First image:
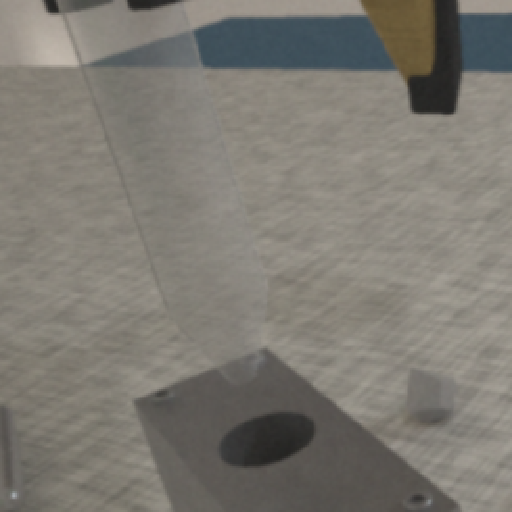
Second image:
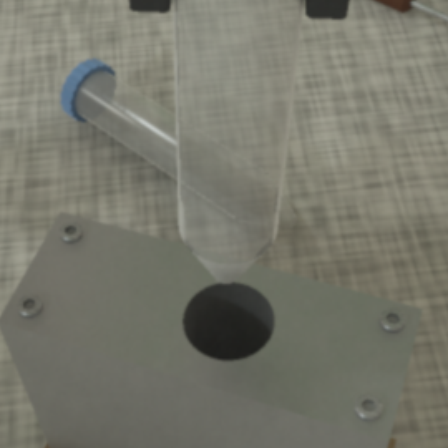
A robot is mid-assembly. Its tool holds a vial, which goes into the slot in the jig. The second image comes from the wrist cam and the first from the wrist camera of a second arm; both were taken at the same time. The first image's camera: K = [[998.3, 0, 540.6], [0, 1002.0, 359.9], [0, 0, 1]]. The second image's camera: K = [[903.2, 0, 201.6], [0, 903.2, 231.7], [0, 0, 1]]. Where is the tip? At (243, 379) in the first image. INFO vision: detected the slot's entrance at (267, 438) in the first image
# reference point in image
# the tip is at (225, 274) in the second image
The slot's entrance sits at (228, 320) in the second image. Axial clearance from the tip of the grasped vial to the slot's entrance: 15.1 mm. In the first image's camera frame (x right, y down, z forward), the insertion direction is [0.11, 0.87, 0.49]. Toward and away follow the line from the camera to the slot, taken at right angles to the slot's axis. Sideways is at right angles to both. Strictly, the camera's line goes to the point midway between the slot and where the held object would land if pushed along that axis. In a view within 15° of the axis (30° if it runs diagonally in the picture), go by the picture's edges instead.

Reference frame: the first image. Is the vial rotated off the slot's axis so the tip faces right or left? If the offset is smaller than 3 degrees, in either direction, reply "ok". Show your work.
Tip at (243, 379)
50 mm back along its center line: (162, 127)
If it were straight, that would be at (169, 128)
The difference has a component of 7.0 px left
At about 6.07 px/mm, that's 7.0 / 6.07 = 1.2 mm
Its tail end leans asin(1.2 / 50) = 1° that way, so its tip points right
Final answer: ok
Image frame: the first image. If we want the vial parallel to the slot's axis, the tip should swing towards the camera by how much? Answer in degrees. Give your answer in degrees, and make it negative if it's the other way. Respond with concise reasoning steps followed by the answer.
Tip at (243, 379)
50 mm back along its center line: (162, 127)
If it were straight, that would be at (169, 128)
The difference has a component of 2.6 px away from the camera
At about 1.36 px/mm, that's 2.6 / 1.36 = 1.9 mm
Its tail end leans asin(1.9 / 50) = 2° that way, so its tip points towards the camera
Final answer: -2
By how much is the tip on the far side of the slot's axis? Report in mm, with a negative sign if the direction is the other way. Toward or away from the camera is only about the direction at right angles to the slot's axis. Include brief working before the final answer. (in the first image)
The first image: tip at (243, 379), slot at (267, 438)
The second image: tip at (225, 274), slot at (228, 320)
Let g be the gap along the axis, d the offset away from the first image's camera, and s the offset to the right in the first image
s ≈ -1.2 mm
In the first image it looks 12.5 mm out along the axis: 0.86 g + 0.5 d = 12.5
In the second image it looks -0.3 mm across the axis (right is positive): 0.81 d - 0.58 s = -0.3
Solving: g = 15.2 mm, d = -1.2 mm
Final answer: -1.2
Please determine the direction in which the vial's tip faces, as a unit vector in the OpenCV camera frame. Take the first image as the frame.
[0.14, 0.88, 0.46]
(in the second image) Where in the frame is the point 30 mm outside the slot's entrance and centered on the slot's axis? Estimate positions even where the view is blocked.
(226, 236)
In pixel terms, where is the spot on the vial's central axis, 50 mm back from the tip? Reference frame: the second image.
(233, 97)
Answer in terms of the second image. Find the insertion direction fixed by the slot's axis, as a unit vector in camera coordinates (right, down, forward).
[0.04, 0.61, 0.79]
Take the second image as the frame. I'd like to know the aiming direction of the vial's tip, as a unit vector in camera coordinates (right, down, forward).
[0.00, 0.60, 0.80]
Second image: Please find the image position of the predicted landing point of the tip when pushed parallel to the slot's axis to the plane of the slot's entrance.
(227, 313)
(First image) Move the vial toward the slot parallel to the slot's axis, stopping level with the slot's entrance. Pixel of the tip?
(262, 442)
